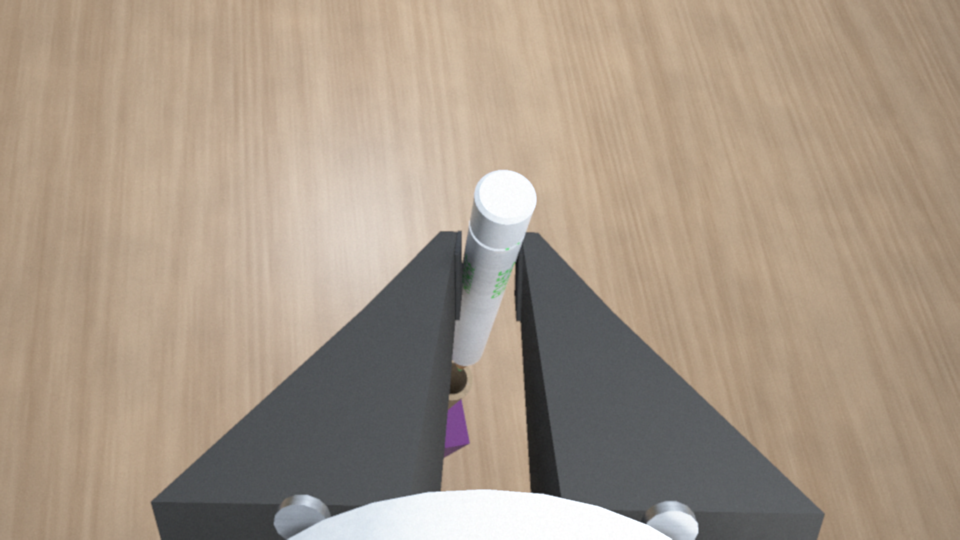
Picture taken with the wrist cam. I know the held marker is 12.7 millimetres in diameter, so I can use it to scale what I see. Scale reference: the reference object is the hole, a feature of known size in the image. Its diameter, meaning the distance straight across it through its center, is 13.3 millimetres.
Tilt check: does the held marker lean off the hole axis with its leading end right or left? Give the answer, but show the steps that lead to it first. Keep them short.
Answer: Leading end at [459, 369]
50 mm back along its center line: [470, 329]
If it were straight, that would be at [498, 331]
The difference has a component of 26.9 px left
At about 2.97 px/mm, that's 26.9 / 2.97 = 9.1 mm
Its rear end leans asin(9.1 / 50) = 10° that way, so its leading end points right
Answer: right
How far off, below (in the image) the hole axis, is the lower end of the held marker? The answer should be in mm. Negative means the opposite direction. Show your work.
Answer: Leading end at [459, 369], hole at [451, 378]
Gap along the axis ≈ 9.1 mm
Pushed straight in, it lands at [454, 375]
Its miss has a component of 3.4 px up in the image
Scale that way ≈ 2.43 px/mm
Offset = 3.4 / 2.43 = 1.4 mm
Answer: -1.4
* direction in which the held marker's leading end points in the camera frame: [-0.10, 0.40, 0.91]
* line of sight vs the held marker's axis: 16°
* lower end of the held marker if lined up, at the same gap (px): [456, 372]
